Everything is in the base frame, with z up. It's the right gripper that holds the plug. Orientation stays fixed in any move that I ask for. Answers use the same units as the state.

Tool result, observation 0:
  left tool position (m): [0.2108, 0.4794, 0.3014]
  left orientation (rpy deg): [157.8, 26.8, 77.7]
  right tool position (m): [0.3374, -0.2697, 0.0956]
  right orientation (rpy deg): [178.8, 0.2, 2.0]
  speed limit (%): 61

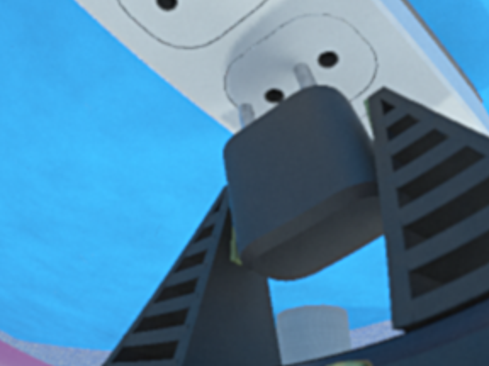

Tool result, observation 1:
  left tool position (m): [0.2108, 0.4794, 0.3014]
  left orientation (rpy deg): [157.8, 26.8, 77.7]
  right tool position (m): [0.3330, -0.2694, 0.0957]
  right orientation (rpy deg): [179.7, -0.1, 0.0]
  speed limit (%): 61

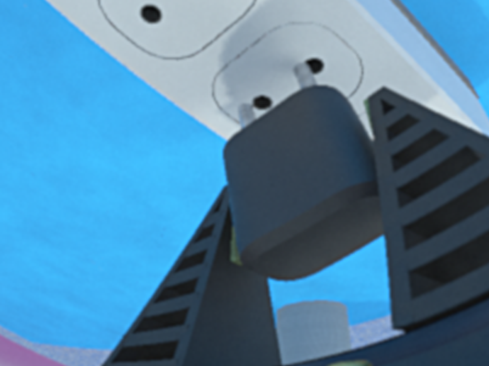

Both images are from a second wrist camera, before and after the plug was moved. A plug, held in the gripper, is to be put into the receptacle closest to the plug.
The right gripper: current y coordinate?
-0.2694
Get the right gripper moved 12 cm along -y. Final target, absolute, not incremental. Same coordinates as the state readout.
[0.3330, -0.3894, 0.0957]
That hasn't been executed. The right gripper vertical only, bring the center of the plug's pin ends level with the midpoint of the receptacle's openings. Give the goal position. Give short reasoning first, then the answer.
Now at [0.3330, -0.2694, 0.0957]
Move by [0.0000, 0.0000, -0.0023]
x: 0.3330 + 0.0000 = 0.3330
y: -0.2694 + 0.0000 = -0.2694
z: 0.0957 - 0.0023 = 0.0934
So: [0.3330, -0.2694, 0.0934]
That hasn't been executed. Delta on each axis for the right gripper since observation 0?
[-0.0044, 0.0003, 0.0001]
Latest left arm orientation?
[157.8, 26.8, 77.7]
